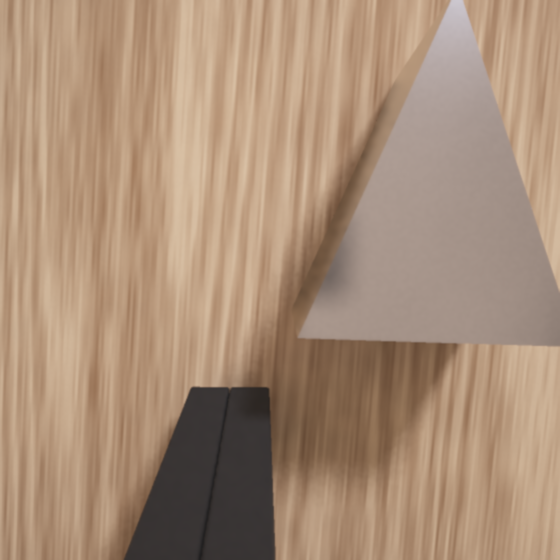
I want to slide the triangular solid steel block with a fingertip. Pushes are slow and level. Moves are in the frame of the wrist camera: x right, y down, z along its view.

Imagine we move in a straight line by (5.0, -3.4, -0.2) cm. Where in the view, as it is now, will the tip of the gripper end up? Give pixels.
(465, 271)

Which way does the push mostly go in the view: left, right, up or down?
right

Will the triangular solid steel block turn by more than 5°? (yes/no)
yes
